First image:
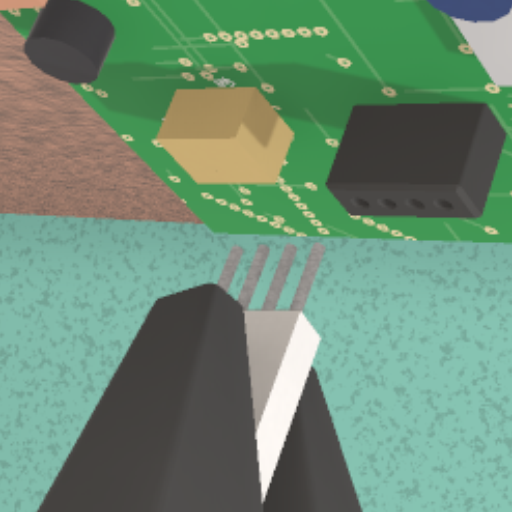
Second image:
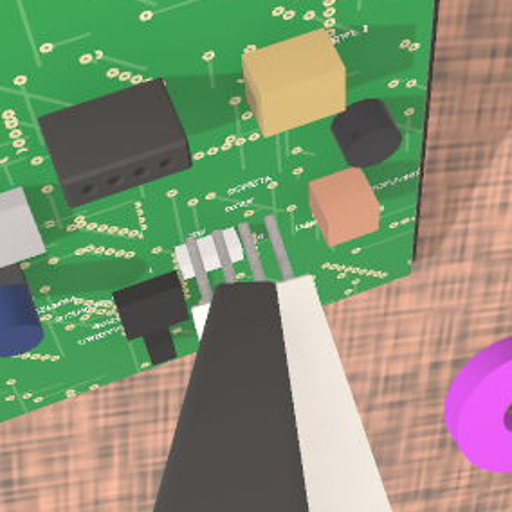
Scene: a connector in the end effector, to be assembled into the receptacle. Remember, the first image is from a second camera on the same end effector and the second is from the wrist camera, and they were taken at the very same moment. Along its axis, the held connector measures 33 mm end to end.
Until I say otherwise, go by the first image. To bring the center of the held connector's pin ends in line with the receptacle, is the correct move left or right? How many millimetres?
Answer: 8.1 mm right
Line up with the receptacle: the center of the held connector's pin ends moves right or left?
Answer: Right
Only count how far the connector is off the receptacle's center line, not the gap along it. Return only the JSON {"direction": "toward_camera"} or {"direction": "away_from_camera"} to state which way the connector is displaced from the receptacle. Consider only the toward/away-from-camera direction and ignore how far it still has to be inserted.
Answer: {"direction": "away_from_camera"}
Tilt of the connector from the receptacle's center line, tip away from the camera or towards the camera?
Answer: Away
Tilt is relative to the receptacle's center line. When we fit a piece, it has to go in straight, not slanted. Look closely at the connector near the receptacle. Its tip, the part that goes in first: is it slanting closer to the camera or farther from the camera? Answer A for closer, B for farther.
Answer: B
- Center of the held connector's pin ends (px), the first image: (277, 248)
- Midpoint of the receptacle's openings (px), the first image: (401, 204)
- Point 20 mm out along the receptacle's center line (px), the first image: (325, 431)
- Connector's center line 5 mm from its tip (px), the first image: (258, 299)
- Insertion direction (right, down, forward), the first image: [0.32, -0.85, 0.42]
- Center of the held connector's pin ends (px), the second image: (229, 228)
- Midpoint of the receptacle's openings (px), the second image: (128, 176)
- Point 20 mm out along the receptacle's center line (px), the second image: (199, 358)
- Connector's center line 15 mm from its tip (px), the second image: (276, 375)
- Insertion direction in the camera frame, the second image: [-0.35, -0.79, 0.51]
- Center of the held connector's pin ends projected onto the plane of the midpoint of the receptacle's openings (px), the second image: (206, 173)
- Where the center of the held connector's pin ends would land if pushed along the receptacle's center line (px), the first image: (303, 177)
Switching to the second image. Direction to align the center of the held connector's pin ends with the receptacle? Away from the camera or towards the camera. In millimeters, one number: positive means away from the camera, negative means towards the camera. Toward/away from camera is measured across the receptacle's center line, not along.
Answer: -4.5
